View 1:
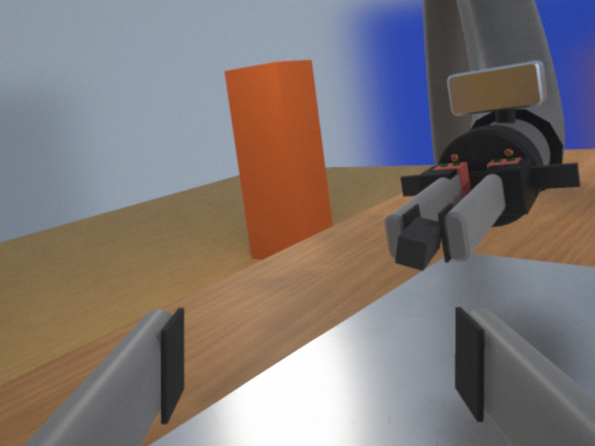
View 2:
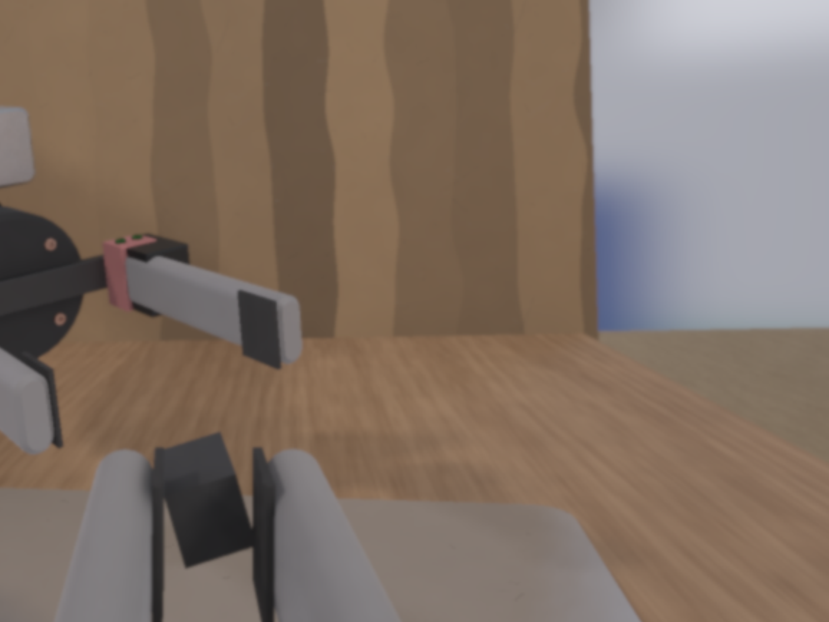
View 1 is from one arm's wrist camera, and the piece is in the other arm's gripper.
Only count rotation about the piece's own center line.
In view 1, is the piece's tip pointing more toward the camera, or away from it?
Toward
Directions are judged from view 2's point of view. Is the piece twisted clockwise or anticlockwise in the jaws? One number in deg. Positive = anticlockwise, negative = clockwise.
17
